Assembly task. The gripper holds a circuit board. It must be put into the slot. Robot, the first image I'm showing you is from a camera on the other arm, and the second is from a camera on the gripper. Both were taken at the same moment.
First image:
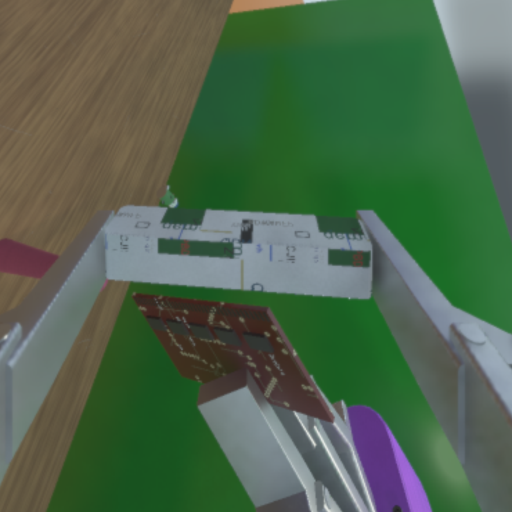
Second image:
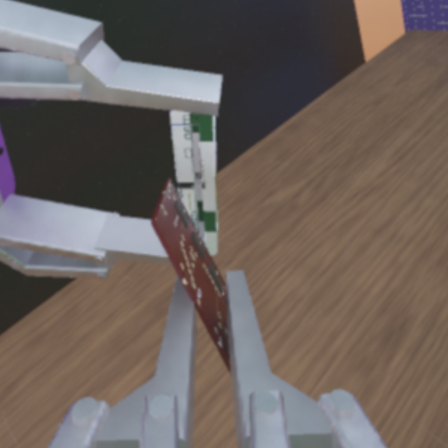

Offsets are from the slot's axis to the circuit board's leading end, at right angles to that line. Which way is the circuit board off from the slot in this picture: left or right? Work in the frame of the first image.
left
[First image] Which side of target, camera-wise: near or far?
Far.
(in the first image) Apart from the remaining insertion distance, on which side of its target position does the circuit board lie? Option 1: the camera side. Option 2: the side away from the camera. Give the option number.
2
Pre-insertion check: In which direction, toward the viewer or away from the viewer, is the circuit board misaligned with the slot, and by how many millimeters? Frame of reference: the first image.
Away from the viewer, 8.2 mm
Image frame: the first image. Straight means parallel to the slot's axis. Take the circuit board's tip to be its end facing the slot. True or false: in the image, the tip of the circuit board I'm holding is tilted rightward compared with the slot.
False
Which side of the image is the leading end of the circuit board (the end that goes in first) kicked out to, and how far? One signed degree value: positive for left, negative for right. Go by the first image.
29°
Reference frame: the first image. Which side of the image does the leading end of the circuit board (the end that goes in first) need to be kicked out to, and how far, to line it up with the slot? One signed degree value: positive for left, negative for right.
-29°
